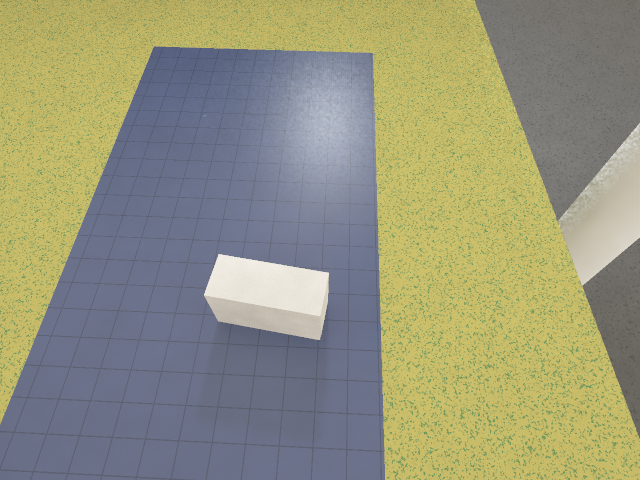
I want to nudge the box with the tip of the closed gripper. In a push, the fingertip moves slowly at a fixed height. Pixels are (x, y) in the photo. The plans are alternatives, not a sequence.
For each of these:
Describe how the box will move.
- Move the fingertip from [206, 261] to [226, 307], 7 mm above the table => It slides, and turns counterclockwise by about 20° (seen from above).
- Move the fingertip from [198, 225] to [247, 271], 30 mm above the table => It slides, and turns counterclockwise by about 10° (seen from above).
